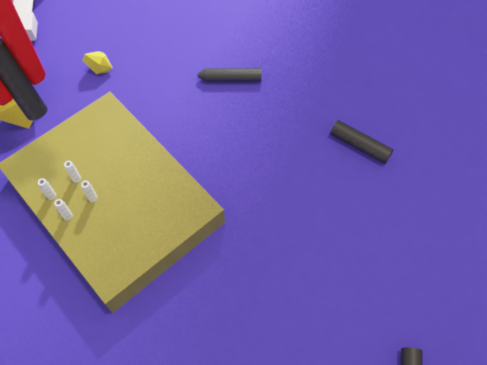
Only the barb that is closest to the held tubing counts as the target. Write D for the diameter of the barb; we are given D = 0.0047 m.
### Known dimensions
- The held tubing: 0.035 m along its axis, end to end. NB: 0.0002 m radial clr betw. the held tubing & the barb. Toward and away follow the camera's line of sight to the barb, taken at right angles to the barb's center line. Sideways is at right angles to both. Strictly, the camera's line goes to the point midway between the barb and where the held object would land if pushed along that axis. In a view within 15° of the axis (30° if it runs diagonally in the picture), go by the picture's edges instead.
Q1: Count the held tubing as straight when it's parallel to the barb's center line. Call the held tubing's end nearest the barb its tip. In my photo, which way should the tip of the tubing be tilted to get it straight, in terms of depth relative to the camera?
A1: Away from the camera
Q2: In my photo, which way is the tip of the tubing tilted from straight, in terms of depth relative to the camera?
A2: Toward the camera
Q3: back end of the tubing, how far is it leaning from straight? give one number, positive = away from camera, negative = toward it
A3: +17°
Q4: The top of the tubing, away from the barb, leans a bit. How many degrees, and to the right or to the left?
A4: 4° to the left
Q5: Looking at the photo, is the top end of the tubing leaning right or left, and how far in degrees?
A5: Left, 4°
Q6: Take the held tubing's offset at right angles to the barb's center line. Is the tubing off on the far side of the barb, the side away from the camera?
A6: Yes
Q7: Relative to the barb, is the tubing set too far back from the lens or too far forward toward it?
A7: Too far back from the lens, 2.2 mm.
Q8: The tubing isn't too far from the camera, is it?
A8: Yes, it is.
